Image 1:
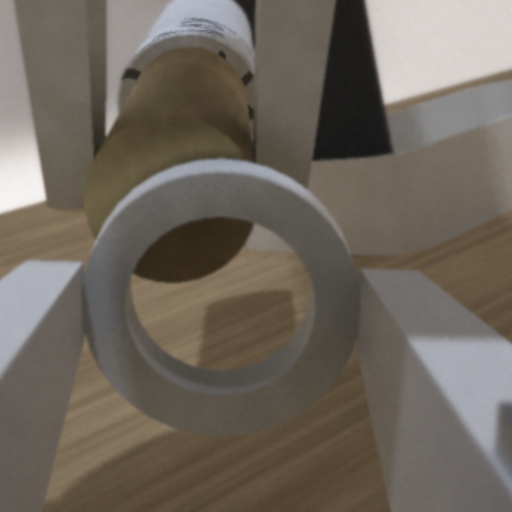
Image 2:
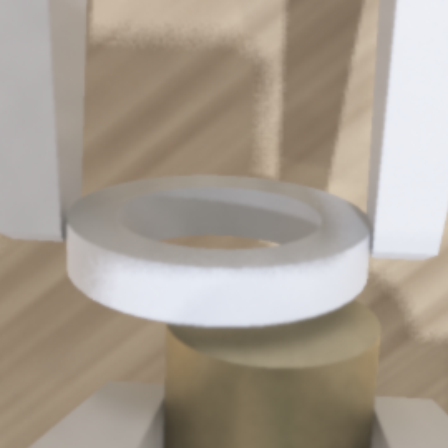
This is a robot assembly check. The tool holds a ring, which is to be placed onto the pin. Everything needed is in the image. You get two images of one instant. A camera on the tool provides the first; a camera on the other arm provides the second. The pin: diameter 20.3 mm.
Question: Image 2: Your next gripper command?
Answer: Move the ring 6 mm right and 10 mm toward the camera. Then slide it straight on.
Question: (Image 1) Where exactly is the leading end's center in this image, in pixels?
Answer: (220, 286)
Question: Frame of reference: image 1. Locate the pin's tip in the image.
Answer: (170, 200)
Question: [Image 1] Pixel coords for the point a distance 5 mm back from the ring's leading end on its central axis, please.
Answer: (220, 305)
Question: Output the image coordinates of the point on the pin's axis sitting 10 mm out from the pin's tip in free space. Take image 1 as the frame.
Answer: (164, 230)
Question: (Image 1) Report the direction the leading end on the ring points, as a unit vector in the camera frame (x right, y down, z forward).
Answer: [0.04, -0.17, 0.99]
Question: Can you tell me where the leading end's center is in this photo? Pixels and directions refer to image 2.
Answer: (217, 267)
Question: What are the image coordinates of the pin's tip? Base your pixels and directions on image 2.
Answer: (273, 319)
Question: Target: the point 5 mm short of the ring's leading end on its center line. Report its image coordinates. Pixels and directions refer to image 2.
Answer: (219, 221)
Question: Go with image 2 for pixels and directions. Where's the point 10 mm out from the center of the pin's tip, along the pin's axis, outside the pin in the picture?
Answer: (278, 219)
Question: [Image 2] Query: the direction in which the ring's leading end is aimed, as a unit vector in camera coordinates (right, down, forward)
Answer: [-0.04, 0.96, 0.28]
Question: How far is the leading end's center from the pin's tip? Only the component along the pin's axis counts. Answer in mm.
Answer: 1 mm
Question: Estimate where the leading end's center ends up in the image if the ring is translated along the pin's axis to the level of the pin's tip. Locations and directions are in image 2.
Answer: (217, 278)
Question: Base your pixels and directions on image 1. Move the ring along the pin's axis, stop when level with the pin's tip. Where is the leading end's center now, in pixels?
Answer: (220, 282)
